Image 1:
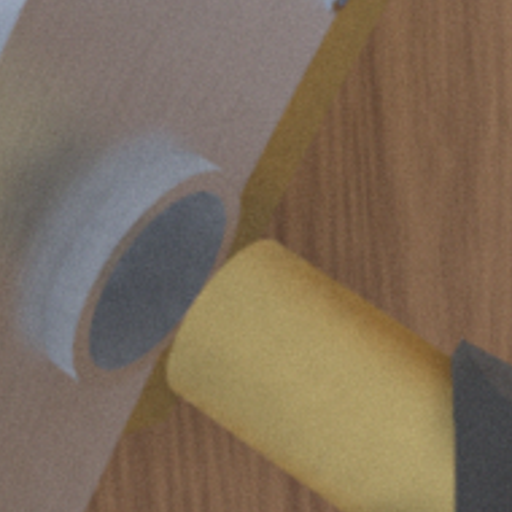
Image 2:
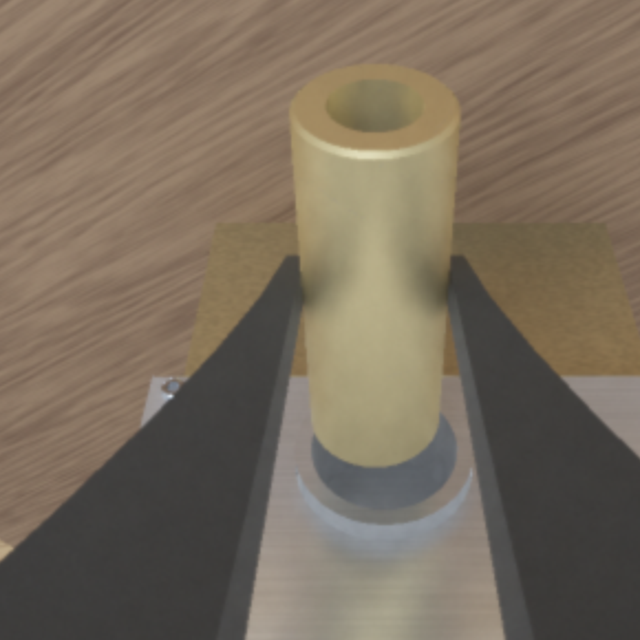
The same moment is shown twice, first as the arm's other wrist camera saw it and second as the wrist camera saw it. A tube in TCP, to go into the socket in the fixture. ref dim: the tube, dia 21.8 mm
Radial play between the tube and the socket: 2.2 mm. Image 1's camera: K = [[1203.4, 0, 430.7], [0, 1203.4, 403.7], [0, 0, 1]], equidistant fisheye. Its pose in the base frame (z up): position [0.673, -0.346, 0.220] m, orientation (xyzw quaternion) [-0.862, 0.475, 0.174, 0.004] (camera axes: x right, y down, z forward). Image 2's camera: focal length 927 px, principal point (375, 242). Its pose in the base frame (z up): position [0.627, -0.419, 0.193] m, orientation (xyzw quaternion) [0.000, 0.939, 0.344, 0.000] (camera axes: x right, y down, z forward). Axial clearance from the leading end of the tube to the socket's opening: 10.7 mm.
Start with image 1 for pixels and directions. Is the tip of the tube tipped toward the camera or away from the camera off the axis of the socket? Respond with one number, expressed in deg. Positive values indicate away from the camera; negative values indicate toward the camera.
1
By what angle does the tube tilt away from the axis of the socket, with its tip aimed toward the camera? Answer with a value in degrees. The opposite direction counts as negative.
-1
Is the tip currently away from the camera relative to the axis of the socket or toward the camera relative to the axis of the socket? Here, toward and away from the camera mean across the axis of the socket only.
toward
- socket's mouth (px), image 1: (159, 282)
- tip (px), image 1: (226, 317)
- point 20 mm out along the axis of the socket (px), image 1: (285, 368)
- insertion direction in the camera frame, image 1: [-0.82, -0.55, 0.17]
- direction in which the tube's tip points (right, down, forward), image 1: [-0.82, -0.55, 0.18]
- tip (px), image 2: (375, 413)
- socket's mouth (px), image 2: (384, 446)
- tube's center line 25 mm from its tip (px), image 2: (375, 309)
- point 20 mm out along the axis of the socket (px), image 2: (385, 371)
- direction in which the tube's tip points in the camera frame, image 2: [0.00, 0.76, 0.65]
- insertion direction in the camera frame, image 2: [0.00, 0.76, 0.65]
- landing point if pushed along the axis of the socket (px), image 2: (375, 452)
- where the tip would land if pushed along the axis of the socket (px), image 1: (160, 271)
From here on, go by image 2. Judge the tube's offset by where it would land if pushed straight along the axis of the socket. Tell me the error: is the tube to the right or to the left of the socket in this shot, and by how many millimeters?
To the left, 2 millimeters
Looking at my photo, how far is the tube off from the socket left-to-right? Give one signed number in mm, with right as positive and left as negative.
-2 mm
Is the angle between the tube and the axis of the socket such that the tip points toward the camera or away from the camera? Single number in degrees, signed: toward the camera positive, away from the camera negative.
-1
